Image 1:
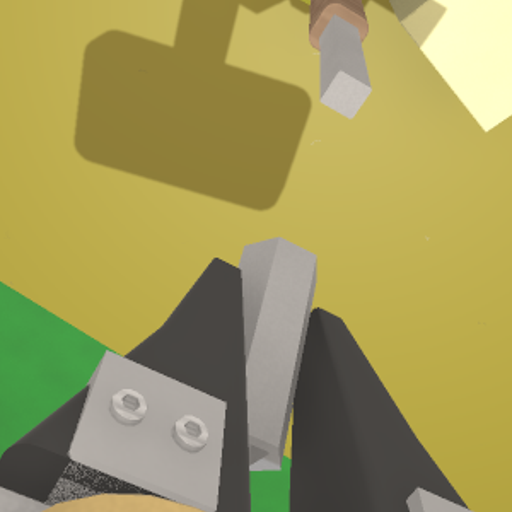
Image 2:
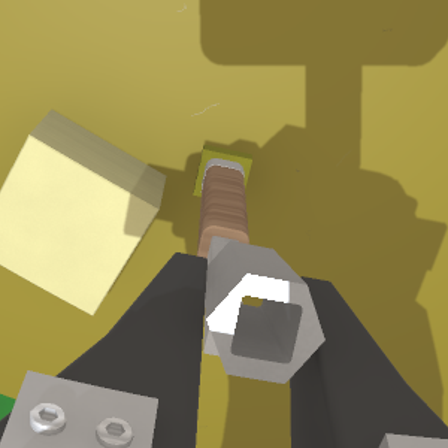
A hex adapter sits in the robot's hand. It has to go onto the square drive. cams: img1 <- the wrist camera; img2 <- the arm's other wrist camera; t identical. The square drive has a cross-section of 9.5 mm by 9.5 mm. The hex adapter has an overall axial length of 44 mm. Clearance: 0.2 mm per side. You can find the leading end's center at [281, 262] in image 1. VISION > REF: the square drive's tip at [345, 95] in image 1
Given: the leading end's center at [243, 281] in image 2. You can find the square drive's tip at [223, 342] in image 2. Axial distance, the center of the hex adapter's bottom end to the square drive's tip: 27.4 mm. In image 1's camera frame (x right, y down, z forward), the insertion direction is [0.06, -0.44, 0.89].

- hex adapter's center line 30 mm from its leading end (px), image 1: [251, 381]
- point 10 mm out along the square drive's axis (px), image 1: [347, 110]
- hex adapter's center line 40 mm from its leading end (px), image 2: [264, 324]
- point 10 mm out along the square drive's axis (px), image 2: [223, 363]
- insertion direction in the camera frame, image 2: [-0.04, -0.29, 0.96]
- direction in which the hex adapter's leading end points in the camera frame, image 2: [-0.10, 0.03, 0.99]
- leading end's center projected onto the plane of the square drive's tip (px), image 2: [240, 229]
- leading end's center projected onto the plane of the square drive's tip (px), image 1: [286, 203]
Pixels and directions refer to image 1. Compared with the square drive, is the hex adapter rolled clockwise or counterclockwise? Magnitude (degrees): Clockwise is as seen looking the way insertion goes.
0.0 degrees
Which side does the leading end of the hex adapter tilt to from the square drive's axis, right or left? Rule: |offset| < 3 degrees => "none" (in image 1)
right
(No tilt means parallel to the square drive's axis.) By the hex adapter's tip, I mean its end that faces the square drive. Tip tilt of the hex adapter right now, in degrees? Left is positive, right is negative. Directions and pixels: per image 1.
-8.7°
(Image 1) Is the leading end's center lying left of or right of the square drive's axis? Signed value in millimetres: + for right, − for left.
-15.1
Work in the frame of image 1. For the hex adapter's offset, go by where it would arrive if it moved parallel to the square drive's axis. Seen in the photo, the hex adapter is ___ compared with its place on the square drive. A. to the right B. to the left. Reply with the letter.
B
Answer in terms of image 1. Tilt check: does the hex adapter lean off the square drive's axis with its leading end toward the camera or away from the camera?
toward
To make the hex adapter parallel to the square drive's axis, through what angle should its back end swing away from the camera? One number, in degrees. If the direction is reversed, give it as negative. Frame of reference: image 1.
-16.6
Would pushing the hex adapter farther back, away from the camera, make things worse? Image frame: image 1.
Yes
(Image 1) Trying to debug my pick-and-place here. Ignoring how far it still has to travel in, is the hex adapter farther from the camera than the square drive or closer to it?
Farther
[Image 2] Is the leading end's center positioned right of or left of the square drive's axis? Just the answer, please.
right
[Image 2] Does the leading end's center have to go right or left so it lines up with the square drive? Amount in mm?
left, 5.3 mm
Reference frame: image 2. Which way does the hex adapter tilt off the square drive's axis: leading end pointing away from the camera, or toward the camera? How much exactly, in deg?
away, 18.4 degrees
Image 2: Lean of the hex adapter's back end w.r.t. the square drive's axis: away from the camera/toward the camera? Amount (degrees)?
toward, 18.4 degrees
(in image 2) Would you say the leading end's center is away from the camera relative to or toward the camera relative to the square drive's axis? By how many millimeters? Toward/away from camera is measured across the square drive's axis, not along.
toward, 33.9 mm
